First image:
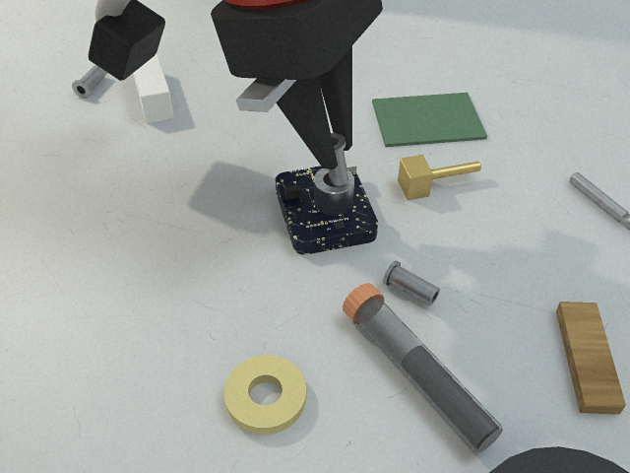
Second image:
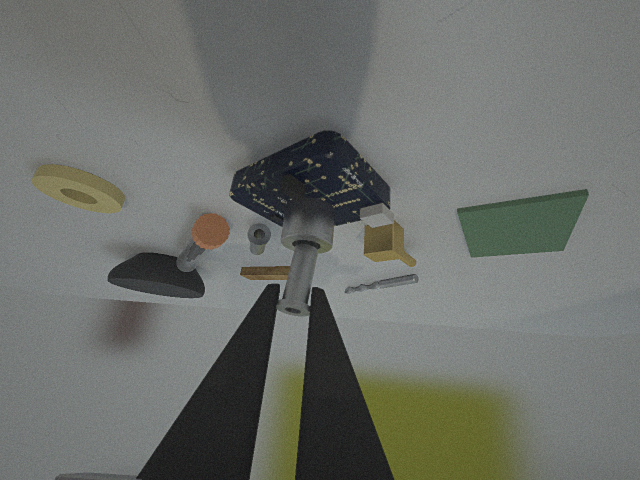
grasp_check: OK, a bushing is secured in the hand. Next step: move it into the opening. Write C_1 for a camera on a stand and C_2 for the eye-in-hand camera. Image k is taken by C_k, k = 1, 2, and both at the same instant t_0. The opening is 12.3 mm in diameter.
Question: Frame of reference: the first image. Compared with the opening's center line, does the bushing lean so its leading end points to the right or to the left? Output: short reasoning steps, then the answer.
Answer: Leading end at (339, 179)
10 mm back along its center line: (336, 165)
If it were straight, that would be at (340, 165)
The difference has a component of 3.1 px to the left
At about 1.86 px/mm, that's 3.1 / 1.86 = 1.7 mm
Its tail end leans asin(1.7 / 10) = 10° that way, so its leading end points to the right
So: right
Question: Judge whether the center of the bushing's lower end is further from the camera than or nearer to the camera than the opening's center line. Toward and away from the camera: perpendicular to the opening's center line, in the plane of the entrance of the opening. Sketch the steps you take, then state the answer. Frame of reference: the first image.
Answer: The first image: leading end at (339, 179), opening at (334, 179)
The second image: leading end at (306, 250), opening at (306, 245)
Let g be the gap along the axis, d the offset away from the first image's camera, and s the offset to the right in the first image
s ≈ 2.9 mm
In the first image it looks 0.1 mm out along the axis: 0.74 g + 0.68 d = 0.1
In the second image it looks 2.0 mm out along the axis: 0.94 g - 0.15 d + 0.31 s = 2.0
Solving: g = 1.0 mm, d = -1.0 mm
So: nearer
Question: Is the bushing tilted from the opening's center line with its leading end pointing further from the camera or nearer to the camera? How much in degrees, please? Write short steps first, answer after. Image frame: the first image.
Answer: Leading end at (339, 179)
10 mm back along its center line: (336, 165)
If it were straight, that would be at (340, 165)
The difference has a component of 0.3 px nearer to the camera
At about 1.24 px/mm, that's 0.3 / 1.24 = 0.2 mm
Its tail end leans asin(0.2 / 10) = 1° that way, so its leading end points further from the camera
So: 1° further
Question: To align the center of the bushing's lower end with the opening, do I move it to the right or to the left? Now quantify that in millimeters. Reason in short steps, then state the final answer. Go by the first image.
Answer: Leading end at (339, 179), opening at (334, 179)
Gap along the axis ≈ 1.0 mm
Pushed straight in, it lands at (339, 180)
Its miss has a component of 5.2 px to the right
Scale that way ≈ 1.82 px/mm
Offset = 5.2 / 1.82 = 2.9 mm
So: 2.9 mm left
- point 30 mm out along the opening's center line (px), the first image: (335, 136)
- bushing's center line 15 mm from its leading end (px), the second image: (299, 281)
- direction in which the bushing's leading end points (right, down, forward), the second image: [0.17, -0.84, 0.52]
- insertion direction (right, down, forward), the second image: [0.09, -0.92, 0.39]
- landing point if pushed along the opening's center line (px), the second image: (306, 247)
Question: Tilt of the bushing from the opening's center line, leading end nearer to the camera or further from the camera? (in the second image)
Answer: further
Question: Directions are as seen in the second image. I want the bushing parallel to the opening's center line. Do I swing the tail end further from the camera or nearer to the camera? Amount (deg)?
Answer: 8° further
